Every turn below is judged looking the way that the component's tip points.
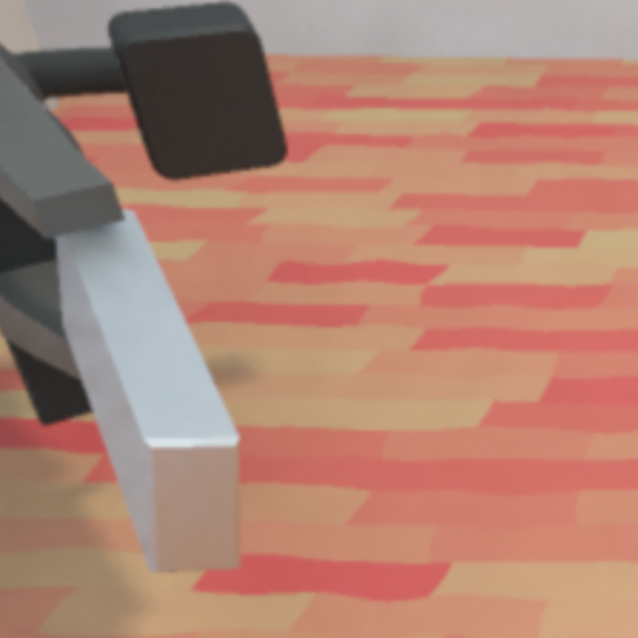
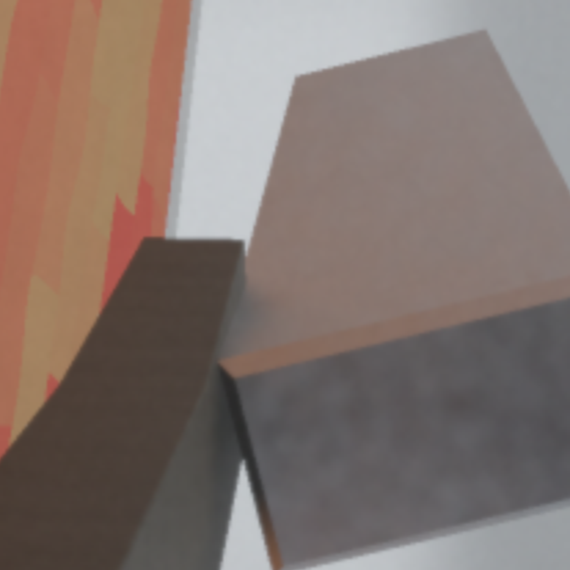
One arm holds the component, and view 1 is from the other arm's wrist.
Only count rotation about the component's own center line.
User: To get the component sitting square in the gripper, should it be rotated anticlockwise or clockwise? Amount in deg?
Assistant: 14 degrees clockwise
